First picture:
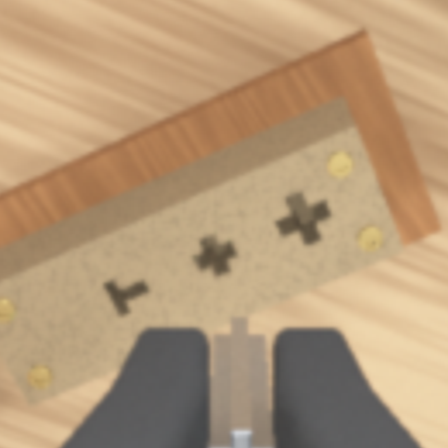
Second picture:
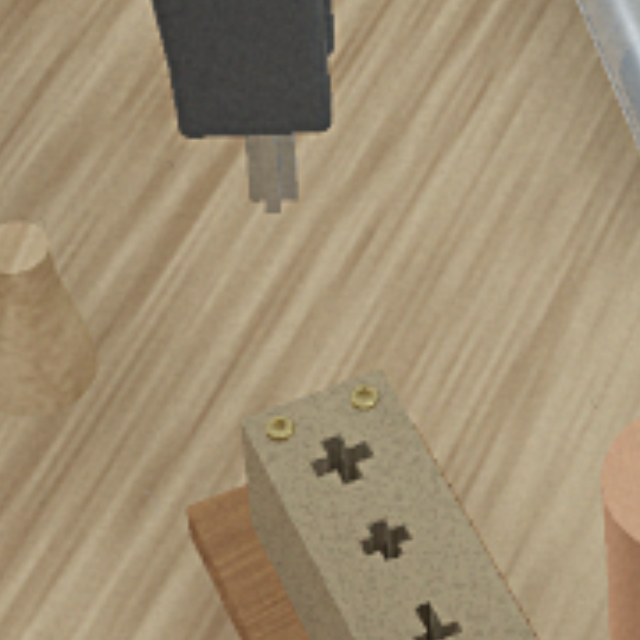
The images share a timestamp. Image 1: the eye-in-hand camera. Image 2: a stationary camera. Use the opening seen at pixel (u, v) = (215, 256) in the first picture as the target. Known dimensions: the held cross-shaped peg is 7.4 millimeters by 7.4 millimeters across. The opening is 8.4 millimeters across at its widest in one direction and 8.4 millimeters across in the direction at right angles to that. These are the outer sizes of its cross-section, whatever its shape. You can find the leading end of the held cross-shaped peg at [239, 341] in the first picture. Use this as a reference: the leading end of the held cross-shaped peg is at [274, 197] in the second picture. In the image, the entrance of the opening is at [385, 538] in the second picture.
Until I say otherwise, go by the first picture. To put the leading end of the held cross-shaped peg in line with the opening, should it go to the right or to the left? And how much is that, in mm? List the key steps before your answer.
Tip at [239, 341], opening at [215, 256]
Gap along the axis ≈ 79.4 mm
Pushed straight in, it lands at [237, 188]
Its miss has a component of 21.1 px to the right
Scale that way ≈ 5.04 px/mm
Offset = 21.1 / 5.04 = 4.2 mm
Answer: Left, 4.2 mm
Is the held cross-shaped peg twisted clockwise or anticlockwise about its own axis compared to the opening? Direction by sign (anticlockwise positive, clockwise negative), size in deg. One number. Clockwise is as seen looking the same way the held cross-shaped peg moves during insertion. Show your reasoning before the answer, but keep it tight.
Across its tip, its midline runs from [212, 341] to [265, 340]
Matched to the opening, that would run from [214, 351] to [263, 331]
So it's rolled about 24° clockwise
Answer: -24
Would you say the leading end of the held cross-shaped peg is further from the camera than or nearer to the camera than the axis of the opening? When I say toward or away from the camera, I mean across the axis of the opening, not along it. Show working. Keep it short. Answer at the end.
The first picture: tip at [239, 341], opening at [215, 256]
The second picture: tip at [274, 197], opening at [385, 538]
Let g be the gap along the axis, d the offset away from the first picture's camera, and s the offset to the right in the first picture
s ≈ 4.2 mm
In the first picture it looks 11.3 mm out along the axis: 0.31 g + 0.95 d - 0.03 s = 11.3
In the second picture it looks 53.1 mm out along the axis: 0.61 g - 0.07 d + 0.79 s = 53.1
Solving: g = 80.0 mm, d = -14.1 mm
Answer: Nearer
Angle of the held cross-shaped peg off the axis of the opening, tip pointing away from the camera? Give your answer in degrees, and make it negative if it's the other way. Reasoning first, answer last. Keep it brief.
If it were straight, the held cross-shaped peg would be seen about 22° from end-on
It's seen about 23° from end-on
Its back end leans 23 - 22 = 1° further from the camera, so its tip points nearer to the camera
Answer: -1
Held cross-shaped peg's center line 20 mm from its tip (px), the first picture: [240, 404]
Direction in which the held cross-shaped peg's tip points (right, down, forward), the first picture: [-0.01, -0.47, 0.88]
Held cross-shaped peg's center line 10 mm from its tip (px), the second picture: [271, 151]
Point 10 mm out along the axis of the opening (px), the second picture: [383, 501]
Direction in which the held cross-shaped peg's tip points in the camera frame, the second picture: [0.00, 0.75, 0.66]
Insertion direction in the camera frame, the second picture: [0.02, 0.75, 0.67]
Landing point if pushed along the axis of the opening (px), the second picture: [305, 519]
